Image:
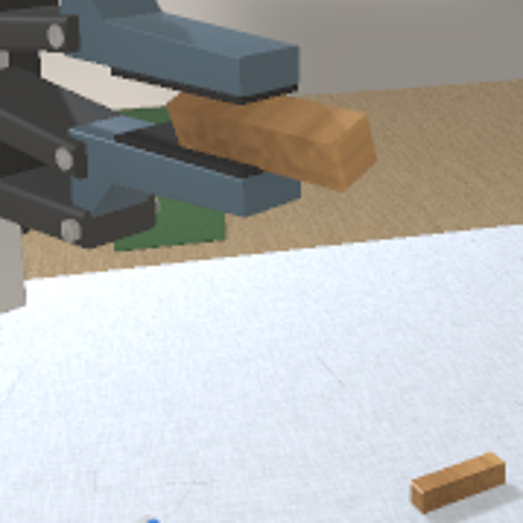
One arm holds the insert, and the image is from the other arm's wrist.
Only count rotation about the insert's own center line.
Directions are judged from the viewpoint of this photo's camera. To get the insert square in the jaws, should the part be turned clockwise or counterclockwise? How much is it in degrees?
19.9 degrees clockwise
